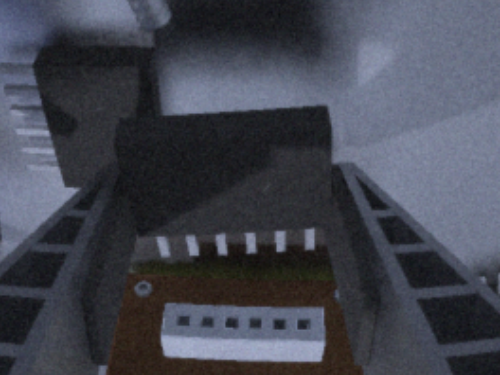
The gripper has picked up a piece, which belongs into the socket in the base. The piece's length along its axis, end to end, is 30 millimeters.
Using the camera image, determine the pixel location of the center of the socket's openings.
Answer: [243, 323]
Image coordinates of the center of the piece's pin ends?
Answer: [237, 250]
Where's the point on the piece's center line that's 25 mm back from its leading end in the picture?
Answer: [224, 148]
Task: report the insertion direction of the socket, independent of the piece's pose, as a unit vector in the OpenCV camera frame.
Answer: [0.02, 0.83, 0.56]
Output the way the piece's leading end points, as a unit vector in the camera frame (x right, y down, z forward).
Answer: [0.08, 0.83, 0.55]
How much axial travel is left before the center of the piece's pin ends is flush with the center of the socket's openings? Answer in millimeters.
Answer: 28.8 mm
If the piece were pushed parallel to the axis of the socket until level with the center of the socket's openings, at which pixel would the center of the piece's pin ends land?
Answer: [238, 330]
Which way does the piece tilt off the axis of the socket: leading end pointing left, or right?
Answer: right
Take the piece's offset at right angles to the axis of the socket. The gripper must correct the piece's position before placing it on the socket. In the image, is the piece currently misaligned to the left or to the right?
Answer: To the left
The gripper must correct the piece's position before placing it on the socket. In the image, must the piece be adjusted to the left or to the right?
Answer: To the right
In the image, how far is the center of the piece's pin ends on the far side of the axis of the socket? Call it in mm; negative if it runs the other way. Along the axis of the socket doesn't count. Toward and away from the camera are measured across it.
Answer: -1.9
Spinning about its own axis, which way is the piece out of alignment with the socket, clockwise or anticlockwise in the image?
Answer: It's out anticlockwise.
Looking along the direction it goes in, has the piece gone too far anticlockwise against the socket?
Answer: Yes
